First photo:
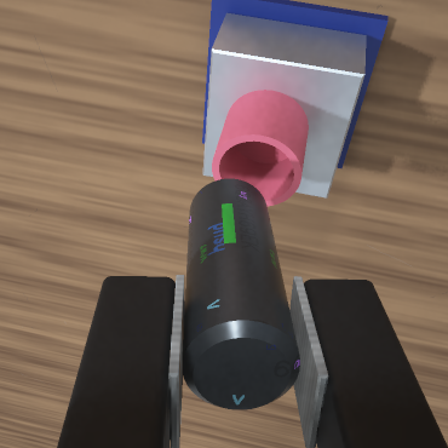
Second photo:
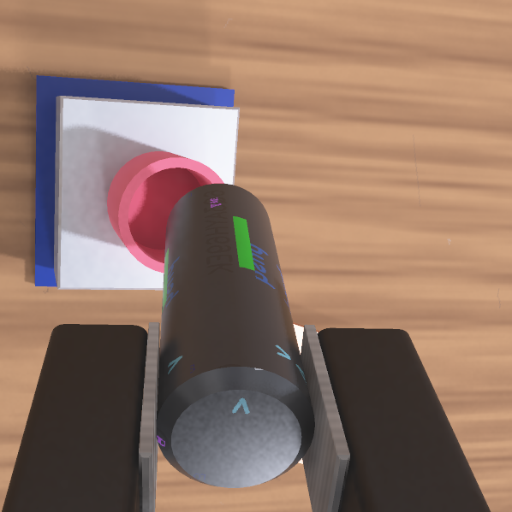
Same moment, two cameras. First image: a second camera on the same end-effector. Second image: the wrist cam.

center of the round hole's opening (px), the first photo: [256, 172]
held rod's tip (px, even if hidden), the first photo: [228, 211]
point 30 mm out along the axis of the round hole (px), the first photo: [238, 248]
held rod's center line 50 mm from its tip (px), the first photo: [238, 330]
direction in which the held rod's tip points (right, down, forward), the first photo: [-0.01, -0.52, 0.85]
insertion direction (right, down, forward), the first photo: [0.20, -0.73, 0.66]
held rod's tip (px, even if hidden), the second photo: [217, 227]
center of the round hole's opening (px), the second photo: [176, 216]
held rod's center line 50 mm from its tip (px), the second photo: [231, 382]
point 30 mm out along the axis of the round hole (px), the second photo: [209, 240]
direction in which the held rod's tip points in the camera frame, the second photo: [-0.01, -0.52, 0.85]
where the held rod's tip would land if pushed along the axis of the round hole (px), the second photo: [198, 215]
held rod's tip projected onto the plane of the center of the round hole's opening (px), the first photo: [239, 171]

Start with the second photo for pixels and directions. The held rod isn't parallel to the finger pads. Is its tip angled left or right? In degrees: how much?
0°

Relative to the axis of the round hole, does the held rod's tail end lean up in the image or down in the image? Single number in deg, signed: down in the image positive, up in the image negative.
+17

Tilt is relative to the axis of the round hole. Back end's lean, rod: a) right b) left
b

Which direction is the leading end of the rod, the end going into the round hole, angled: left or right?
right

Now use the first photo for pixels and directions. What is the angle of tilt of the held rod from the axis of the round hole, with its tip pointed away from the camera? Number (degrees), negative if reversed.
+18

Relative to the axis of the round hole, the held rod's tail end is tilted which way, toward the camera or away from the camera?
toward
